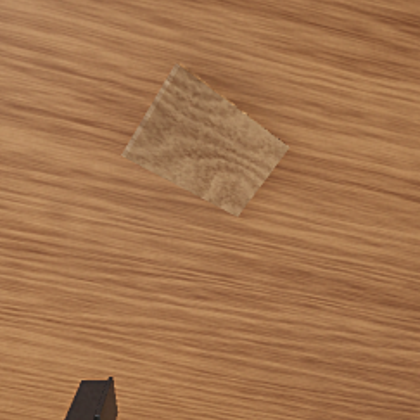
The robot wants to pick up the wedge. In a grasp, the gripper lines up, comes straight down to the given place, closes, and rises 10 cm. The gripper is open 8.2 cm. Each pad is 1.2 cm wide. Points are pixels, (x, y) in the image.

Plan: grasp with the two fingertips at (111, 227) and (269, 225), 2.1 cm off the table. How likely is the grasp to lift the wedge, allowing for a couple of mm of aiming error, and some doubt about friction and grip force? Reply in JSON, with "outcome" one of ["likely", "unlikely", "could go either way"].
{"outcome": "unlikely"}
